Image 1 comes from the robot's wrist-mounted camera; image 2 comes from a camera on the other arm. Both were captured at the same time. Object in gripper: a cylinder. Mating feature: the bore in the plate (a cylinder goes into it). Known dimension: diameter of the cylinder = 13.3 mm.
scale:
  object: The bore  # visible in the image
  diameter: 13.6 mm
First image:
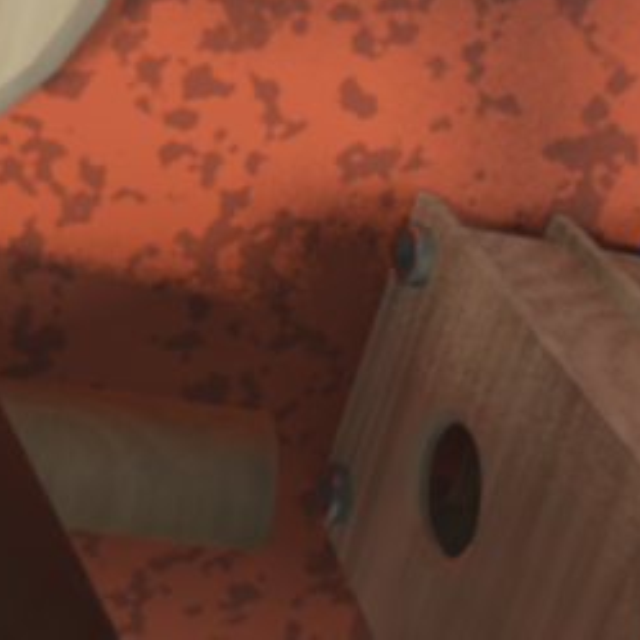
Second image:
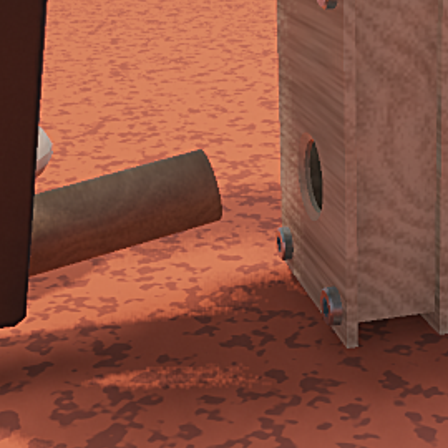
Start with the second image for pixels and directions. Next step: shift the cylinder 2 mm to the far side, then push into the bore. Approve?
Not yet. Swing the cylinder's back end 10° toward the top of the picture and 3° to the far side, pivoting on its tip. Then make that move, and guide it straight in.
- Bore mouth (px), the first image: (440, 487)
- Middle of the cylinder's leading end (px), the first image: (263, 481)
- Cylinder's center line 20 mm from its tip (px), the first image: (63, 456)
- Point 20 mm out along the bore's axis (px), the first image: (256, 463)
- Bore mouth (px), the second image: (309, 176)
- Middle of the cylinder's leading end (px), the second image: (209, 184)
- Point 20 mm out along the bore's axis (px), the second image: (203, 187)
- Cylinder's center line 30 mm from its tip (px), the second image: (43, 232)
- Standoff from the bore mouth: 19 mm
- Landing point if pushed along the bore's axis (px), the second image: (311, 174)
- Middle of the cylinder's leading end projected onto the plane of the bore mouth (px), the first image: (439, 503)
